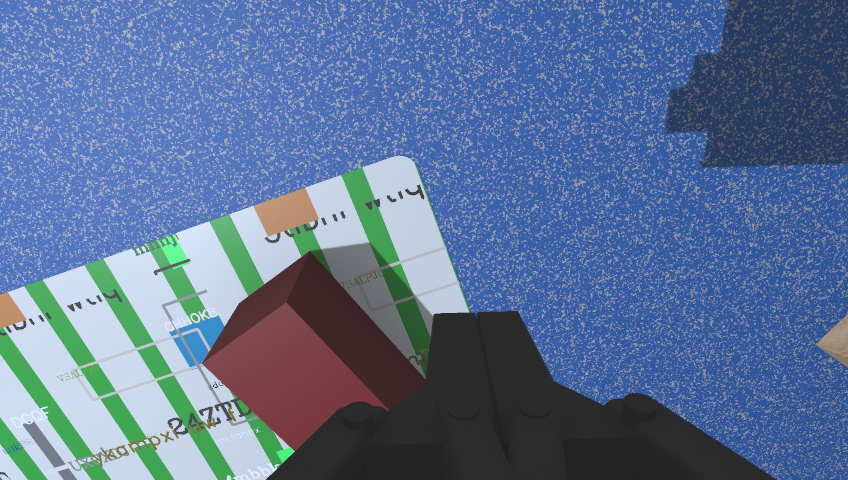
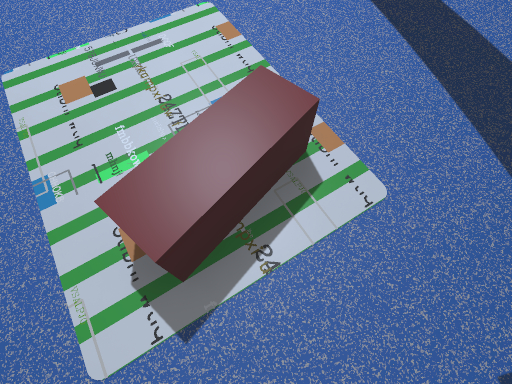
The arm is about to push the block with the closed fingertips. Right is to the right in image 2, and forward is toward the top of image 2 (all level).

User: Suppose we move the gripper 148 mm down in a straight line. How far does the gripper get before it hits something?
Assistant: All the way
